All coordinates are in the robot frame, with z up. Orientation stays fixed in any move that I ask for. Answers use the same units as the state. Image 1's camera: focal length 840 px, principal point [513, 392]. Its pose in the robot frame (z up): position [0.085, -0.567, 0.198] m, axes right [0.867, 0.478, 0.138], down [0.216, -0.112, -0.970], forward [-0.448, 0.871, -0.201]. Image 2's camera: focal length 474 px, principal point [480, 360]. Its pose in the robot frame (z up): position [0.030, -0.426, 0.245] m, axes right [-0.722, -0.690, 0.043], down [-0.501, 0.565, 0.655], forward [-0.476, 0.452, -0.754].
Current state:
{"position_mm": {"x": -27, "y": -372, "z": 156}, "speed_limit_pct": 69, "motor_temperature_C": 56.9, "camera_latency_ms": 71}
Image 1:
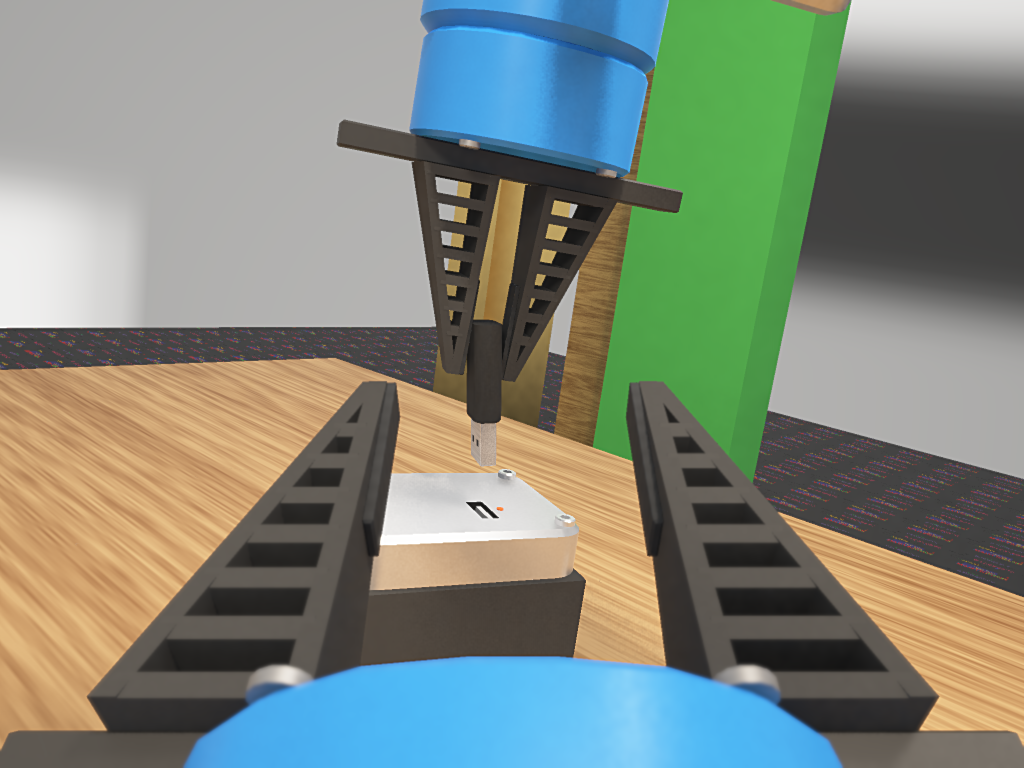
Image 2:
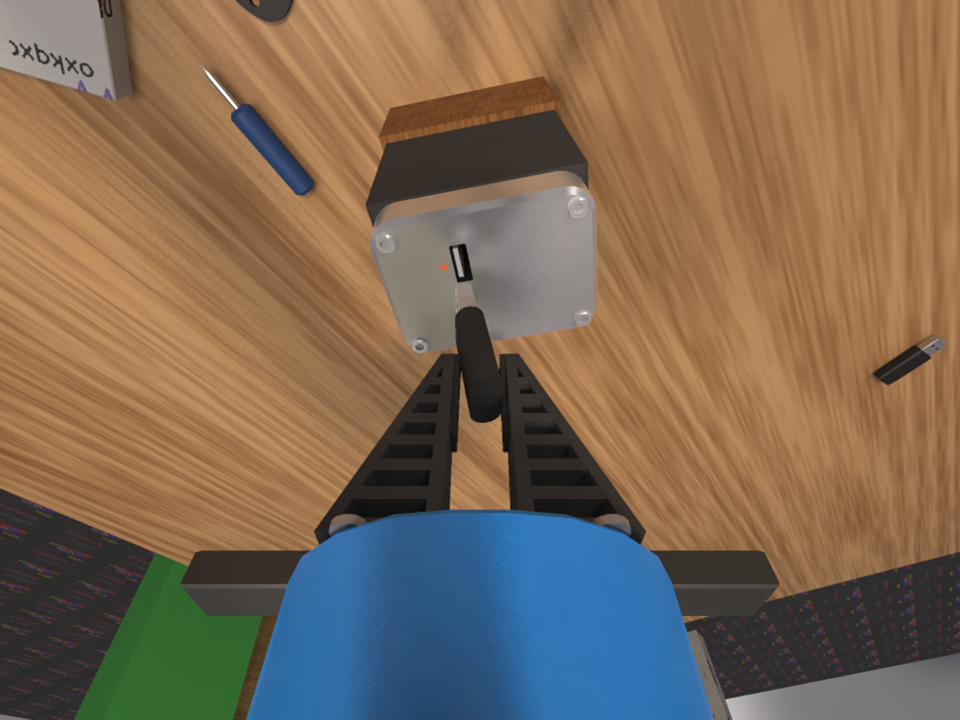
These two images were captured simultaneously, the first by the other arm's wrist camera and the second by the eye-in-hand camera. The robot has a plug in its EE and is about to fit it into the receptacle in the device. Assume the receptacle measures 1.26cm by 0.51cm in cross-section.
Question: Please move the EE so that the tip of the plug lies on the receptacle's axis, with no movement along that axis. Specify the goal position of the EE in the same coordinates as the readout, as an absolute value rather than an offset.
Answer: {"x": -23, "y": -375, "z": 156}
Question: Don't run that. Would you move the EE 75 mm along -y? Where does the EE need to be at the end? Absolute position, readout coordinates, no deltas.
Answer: {"x": -27, "y": -447, "z": 156}
